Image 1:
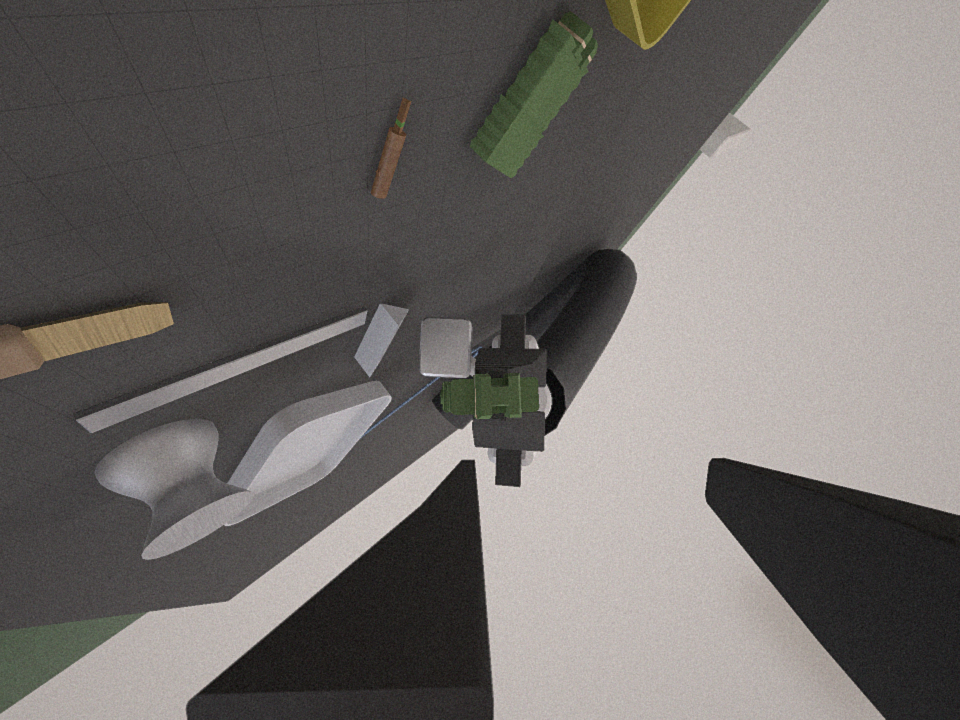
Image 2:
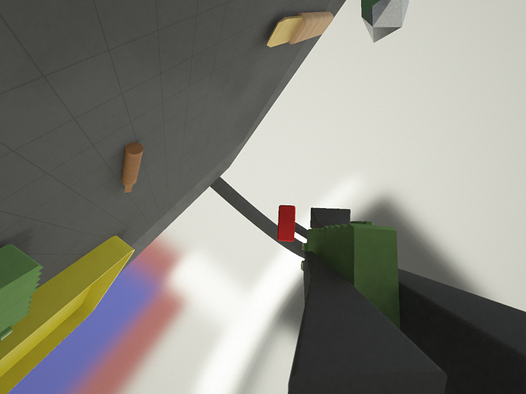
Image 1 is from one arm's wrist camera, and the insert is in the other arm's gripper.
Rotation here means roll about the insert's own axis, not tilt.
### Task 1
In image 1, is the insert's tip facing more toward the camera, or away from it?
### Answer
toward
